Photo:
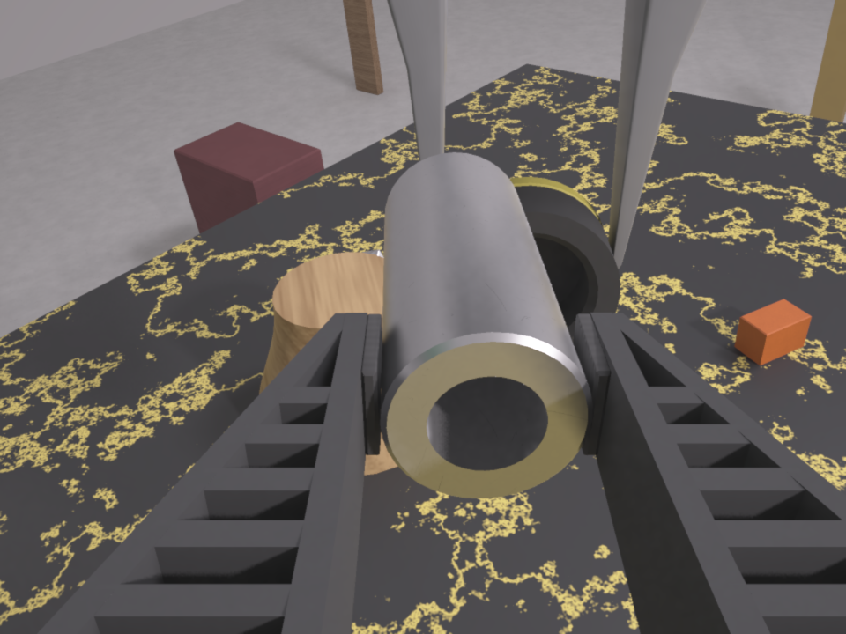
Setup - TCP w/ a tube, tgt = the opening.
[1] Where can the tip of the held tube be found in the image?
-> [452, 217]

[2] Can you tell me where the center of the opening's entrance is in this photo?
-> [528, 295]

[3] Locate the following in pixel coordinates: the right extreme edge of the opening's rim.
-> [589, 291]

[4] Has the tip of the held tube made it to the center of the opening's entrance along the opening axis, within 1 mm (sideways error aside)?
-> no

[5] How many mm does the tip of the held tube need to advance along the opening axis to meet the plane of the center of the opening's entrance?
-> 12.6 mm

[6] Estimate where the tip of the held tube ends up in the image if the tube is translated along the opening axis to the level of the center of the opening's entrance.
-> [453, 195]

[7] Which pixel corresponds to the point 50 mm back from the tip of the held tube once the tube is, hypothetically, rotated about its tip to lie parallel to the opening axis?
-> [445, 347]

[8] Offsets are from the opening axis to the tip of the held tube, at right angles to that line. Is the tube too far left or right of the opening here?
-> left

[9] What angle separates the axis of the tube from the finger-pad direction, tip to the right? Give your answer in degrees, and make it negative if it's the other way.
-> -2

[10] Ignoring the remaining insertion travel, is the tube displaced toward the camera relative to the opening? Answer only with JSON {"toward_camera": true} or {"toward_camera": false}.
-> {"toward_camera": true}

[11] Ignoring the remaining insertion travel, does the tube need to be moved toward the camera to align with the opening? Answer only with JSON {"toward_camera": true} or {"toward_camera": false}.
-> {"toward_camera": false}

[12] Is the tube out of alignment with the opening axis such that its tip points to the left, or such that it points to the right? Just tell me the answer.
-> left
